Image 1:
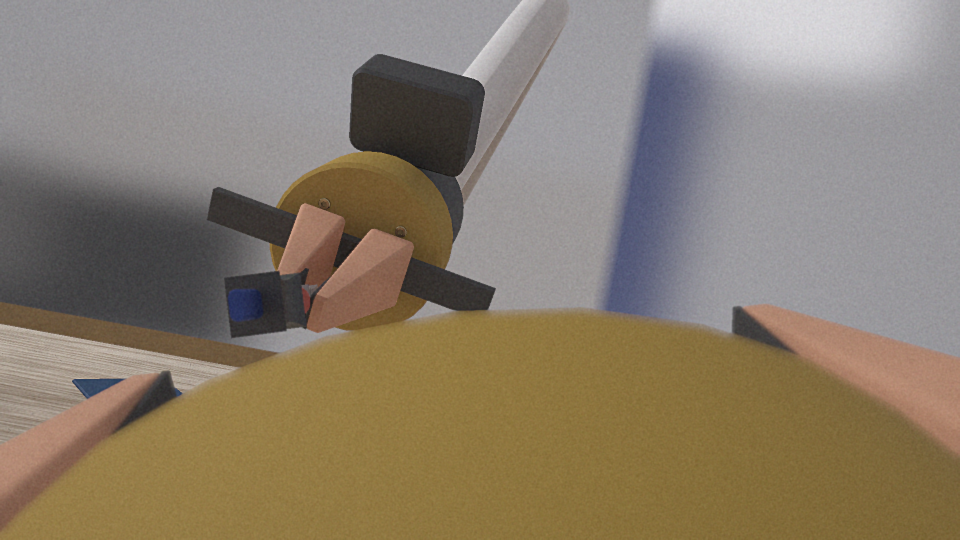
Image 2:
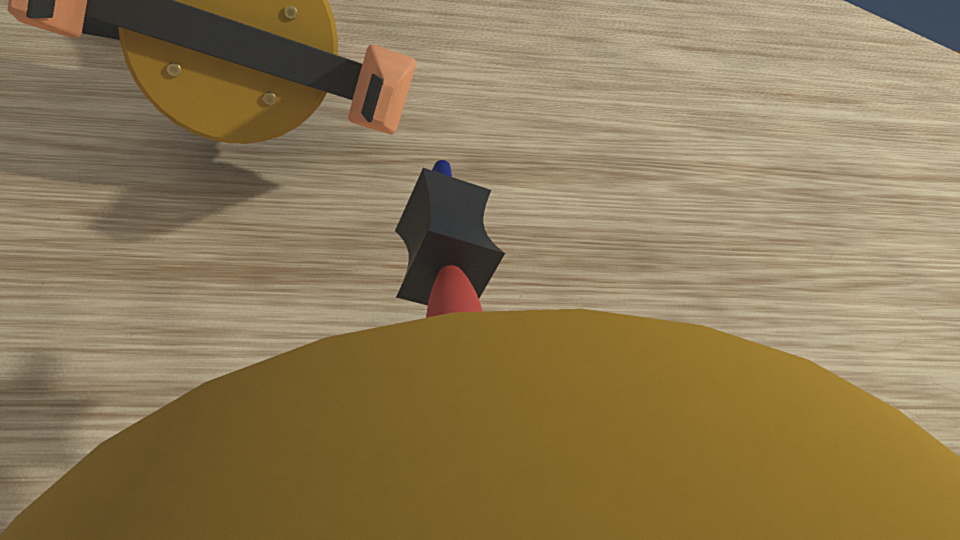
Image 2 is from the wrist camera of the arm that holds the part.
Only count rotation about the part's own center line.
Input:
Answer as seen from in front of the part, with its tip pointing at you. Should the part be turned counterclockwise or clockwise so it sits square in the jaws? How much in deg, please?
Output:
27° clockwise

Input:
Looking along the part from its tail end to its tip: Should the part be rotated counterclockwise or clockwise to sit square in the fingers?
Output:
Counterclockwise

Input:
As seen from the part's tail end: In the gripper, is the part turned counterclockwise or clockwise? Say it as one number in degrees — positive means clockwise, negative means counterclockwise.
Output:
27

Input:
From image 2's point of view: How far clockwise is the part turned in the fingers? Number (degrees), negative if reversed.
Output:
27

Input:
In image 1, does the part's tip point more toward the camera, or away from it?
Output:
Toward
